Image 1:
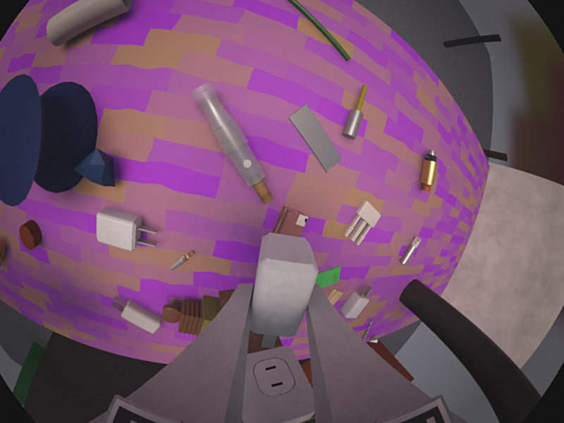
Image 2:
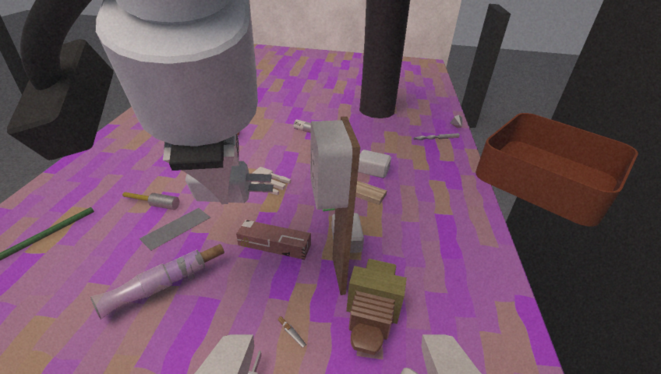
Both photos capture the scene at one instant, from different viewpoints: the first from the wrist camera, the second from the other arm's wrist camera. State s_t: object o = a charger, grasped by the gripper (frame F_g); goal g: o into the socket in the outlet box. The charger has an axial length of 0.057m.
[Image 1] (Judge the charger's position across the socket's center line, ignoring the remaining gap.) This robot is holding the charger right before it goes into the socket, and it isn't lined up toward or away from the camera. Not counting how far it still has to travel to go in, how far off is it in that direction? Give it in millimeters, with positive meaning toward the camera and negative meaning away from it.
-11 mm

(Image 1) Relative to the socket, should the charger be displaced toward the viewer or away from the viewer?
Toward the viewer

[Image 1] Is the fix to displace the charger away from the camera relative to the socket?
No

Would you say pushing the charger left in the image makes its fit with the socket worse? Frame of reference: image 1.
Yes

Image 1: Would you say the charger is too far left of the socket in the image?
Yes

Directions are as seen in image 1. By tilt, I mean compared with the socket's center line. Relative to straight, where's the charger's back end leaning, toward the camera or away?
It's leaning away from the camera.

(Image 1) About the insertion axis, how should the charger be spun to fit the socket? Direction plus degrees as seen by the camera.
CCW 18°

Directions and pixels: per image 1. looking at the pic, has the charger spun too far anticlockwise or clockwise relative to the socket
clockwise

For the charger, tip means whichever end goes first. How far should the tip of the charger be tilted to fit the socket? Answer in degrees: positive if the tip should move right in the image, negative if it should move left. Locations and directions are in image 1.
+9°

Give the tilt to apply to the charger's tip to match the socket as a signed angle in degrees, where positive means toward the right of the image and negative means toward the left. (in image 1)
+9°

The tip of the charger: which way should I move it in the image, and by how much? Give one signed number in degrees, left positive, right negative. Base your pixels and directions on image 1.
-9°
